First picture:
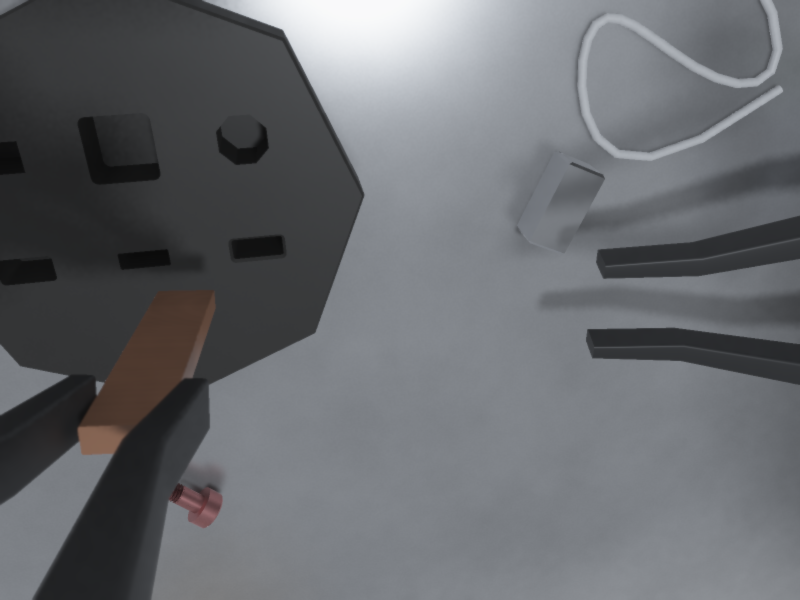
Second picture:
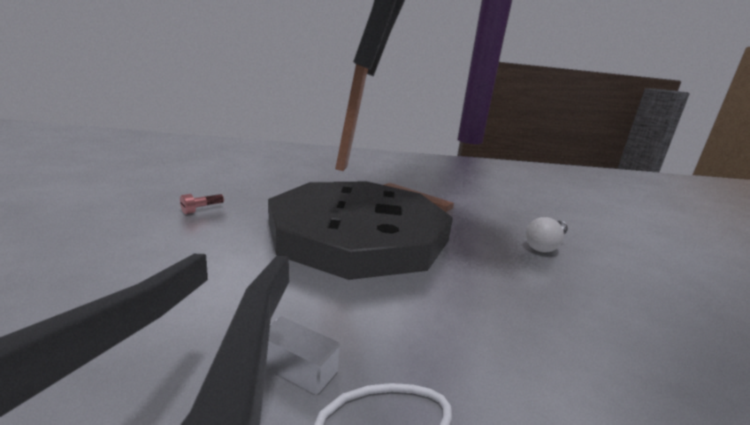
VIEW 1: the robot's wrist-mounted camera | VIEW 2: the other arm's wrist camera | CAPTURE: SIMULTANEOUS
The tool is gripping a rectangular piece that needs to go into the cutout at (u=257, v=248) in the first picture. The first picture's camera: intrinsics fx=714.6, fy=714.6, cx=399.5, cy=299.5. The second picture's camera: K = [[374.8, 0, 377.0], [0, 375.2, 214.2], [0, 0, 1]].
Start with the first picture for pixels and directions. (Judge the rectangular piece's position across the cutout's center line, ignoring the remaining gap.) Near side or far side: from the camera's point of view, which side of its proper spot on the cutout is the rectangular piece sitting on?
Far side
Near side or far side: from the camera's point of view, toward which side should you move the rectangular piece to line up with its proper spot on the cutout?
Near side
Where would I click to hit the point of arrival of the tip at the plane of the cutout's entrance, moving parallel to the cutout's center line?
(196, 253)
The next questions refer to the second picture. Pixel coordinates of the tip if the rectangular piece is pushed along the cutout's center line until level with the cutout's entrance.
(338, 212)
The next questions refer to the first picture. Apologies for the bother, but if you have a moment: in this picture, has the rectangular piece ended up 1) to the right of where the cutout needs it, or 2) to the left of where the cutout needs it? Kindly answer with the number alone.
2
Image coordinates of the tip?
(186, 300)
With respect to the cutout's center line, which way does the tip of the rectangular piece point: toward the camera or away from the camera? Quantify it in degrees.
Away, 7°
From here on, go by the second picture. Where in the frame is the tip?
(341, 167)
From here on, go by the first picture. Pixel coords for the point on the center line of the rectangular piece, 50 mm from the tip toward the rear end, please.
(151, 377)
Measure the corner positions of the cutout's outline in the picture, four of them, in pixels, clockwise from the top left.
(230, 241), (281, 236), (284, 255), (233, 260)
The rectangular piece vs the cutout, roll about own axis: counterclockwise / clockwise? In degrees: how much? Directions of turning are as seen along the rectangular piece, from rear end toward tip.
Clockwise, 4°
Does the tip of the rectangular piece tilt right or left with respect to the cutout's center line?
Right
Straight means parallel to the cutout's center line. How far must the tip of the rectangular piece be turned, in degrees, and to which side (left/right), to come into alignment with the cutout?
4 degrees, left
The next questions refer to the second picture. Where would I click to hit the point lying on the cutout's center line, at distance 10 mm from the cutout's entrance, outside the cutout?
(335, 209)
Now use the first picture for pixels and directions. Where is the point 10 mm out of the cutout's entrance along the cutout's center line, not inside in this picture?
(257, 261)
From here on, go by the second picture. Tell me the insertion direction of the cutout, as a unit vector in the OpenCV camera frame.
[-0.09, 0.92, 0.37]
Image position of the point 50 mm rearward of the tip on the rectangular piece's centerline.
(356, 93)
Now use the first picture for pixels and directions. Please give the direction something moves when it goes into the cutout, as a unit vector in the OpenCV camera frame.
[-0.16, -0.46, 0.87]
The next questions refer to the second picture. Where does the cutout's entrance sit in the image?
(334, 223)
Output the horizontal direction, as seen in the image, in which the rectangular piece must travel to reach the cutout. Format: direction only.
left
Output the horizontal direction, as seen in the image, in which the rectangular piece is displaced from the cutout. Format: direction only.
right
